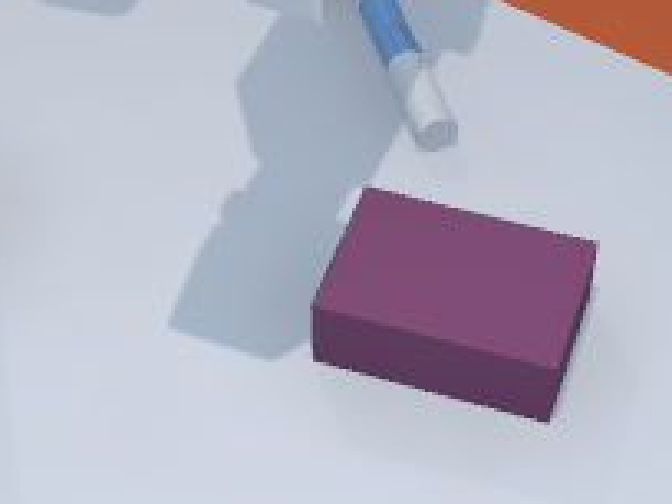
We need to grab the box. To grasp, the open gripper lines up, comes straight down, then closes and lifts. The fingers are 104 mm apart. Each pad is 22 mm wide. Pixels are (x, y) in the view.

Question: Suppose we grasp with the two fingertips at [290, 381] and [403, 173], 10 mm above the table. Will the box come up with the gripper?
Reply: Yes.
